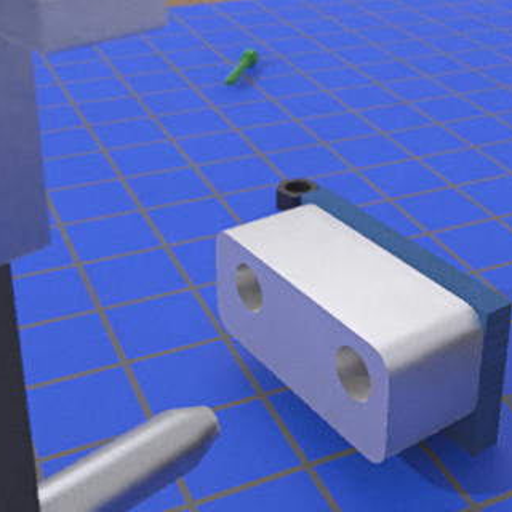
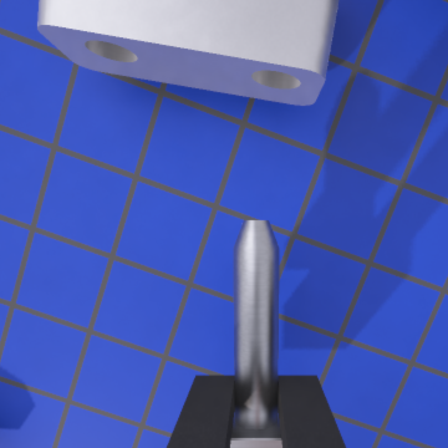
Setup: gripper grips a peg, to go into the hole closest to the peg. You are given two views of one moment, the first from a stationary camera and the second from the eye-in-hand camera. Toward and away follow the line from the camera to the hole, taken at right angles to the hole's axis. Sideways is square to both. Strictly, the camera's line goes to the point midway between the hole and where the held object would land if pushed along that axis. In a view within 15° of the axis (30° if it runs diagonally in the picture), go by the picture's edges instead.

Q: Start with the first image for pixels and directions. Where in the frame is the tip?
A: (209, 421)
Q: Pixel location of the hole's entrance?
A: (352, 373)
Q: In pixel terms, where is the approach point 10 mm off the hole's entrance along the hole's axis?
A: (320, 388)
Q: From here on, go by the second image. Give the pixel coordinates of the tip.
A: (256, 220)
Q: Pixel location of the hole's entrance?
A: (275, 80)
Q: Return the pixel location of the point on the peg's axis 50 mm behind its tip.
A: (256, 380)
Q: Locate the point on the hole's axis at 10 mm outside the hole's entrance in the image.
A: (270, 115)
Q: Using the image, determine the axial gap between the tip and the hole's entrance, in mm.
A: 40.7 mm
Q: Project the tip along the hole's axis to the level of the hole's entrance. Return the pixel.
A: (279, 73)
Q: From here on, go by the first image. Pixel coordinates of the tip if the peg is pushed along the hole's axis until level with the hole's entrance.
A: (355, 356)
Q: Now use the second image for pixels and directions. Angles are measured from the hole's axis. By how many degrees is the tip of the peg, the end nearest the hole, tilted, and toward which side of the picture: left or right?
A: 9° to the left
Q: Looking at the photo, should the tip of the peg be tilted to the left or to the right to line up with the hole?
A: To the right.
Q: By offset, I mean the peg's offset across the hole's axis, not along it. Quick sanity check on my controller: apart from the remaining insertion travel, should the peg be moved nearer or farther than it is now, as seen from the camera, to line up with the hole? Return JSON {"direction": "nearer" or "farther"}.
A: {"direction": "farther"}
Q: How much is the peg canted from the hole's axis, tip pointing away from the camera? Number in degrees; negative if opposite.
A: 0
